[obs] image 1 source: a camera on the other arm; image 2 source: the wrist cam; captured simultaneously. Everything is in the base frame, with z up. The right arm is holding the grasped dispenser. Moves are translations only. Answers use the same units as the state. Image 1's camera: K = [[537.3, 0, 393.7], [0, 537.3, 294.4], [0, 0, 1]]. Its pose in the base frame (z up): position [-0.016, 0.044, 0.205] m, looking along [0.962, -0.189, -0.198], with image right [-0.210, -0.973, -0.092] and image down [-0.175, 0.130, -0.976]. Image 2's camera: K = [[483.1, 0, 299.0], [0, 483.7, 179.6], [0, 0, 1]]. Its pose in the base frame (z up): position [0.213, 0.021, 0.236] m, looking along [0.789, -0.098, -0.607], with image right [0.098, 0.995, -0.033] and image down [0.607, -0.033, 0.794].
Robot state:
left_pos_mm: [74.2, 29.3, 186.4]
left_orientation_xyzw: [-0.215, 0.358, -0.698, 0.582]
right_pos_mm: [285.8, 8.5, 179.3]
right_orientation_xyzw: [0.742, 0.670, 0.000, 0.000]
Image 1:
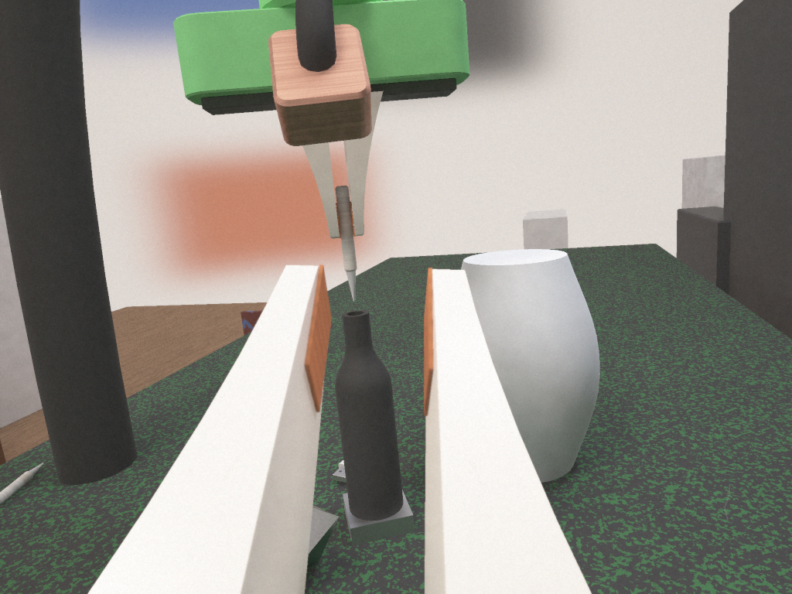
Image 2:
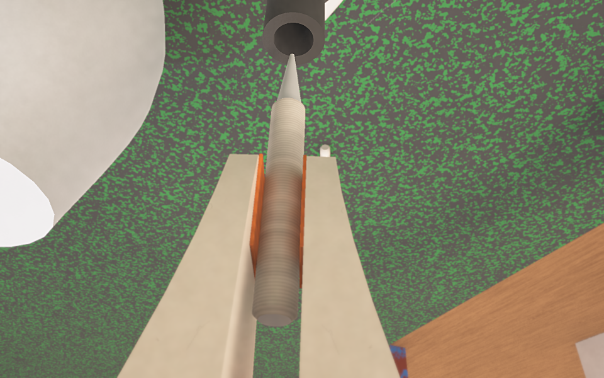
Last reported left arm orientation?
[-0.215, 0.358, -0.698, 0.582]
